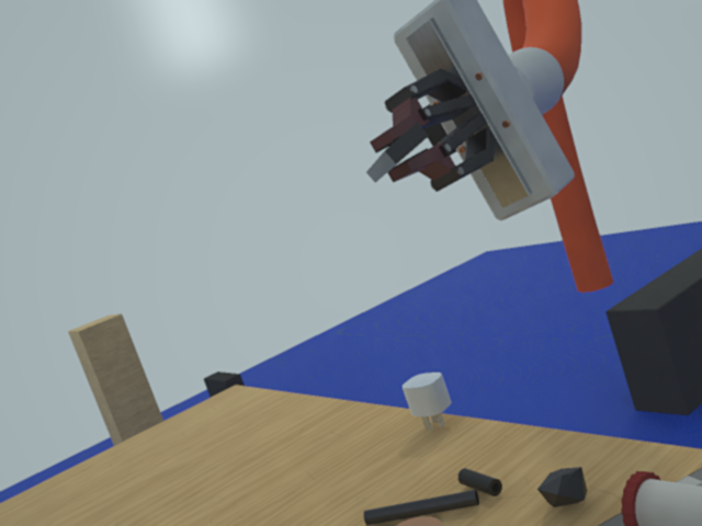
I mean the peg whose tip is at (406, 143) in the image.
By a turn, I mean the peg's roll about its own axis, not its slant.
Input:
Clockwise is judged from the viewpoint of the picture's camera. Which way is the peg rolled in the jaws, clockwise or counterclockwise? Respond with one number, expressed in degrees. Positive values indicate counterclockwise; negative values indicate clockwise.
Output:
11
